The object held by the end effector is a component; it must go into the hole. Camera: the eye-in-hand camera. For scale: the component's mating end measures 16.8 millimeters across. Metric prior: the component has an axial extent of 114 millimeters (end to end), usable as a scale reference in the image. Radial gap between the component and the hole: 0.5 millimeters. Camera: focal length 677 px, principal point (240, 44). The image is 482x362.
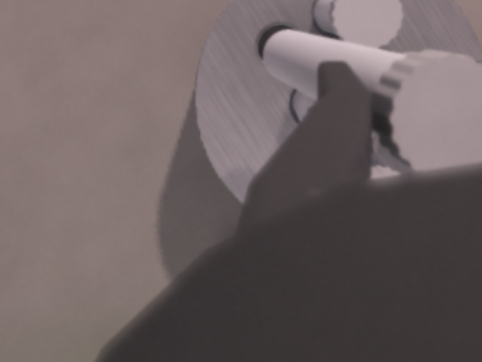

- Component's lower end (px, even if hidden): (287, 55)
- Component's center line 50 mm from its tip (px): (333, 72)
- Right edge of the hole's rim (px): (303, 47)
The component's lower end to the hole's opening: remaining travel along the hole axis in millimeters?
Unclear when looking along the axis: roughly 17 to 45 mm. A look from the side would help.
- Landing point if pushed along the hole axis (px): (280, 47)
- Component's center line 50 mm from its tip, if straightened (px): (300, 69)
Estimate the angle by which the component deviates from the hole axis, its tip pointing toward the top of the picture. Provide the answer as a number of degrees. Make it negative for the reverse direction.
1
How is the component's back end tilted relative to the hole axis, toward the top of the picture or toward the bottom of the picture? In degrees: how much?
Down, 1 degree
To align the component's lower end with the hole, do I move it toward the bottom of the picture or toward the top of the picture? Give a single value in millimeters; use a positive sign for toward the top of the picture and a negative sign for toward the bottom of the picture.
-0.1
